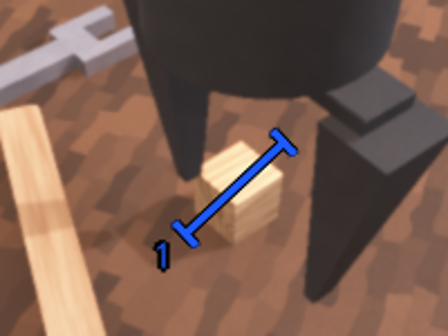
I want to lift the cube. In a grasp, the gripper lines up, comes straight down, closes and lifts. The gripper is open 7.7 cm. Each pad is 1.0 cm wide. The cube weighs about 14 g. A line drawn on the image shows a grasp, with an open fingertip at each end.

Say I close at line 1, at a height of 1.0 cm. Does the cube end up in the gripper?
Yes
